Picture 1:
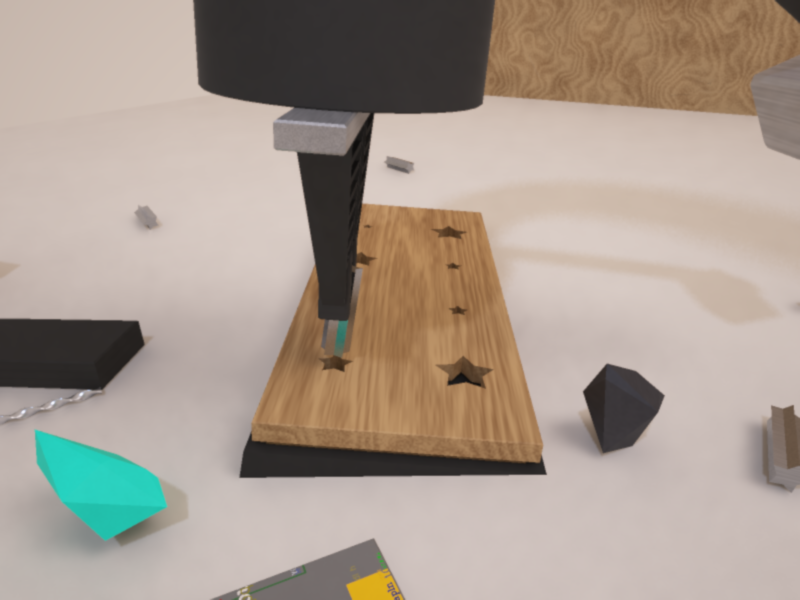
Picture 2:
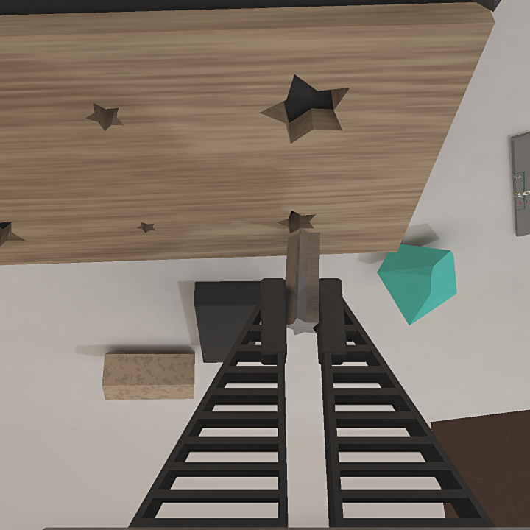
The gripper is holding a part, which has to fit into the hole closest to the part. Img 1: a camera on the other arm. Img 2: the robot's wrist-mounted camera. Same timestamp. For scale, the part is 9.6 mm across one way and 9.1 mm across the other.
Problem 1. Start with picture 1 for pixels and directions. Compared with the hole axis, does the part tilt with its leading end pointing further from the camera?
no
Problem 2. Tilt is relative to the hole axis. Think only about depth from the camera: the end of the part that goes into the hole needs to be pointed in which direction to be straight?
Away from the camera
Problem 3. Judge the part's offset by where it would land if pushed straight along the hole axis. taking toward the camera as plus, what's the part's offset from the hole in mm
+1.8 mm
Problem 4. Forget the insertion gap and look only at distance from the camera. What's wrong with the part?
Too close to the camera.
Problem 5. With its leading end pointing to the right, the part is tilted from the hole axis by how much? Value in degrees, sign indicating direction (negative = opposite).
-6.3
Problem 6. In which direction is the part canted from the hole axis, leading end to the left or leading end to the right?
left
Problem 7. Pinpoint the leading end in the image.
(334, 351)
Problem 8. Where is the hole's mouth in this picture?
(335, 362)
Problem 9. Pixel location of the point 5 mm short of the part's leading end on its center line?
(336, 337)
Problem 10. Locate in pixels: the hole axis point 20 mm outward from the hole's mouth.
(336, 309)
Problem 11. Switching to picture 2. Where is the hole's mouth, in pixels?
(297, 222)
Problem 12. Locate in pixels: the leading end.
(305, 238)
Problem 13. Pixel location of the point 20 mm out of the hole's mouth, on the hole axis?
(302, 282)
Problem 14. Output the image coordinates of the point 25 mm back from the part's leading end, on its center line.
(302, 312)
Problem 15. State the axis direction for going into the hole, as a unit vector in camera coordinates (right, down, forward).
[-0.04, -0.87, 0.49]
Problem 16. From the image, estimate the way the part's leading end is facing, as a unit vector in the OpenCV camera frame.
[0.07, -0.81, 0.57]
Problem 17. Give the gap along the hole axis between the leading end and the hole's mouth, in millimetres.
5.6 mm
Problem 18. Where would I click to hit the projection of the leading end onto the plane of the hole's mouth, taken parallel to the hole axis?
(303, 222)
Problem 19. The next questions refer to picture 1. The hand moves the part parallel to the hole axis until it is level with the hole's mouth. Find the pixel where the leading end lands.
(334, 365)
